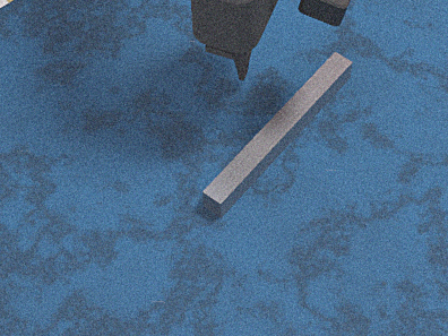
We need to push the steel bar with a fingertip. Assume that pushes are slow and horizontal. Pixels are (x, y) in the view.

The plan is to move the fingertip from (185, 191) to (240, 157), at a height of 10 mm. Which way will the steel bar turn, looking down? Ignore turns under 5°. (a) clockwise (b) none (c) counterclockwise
b
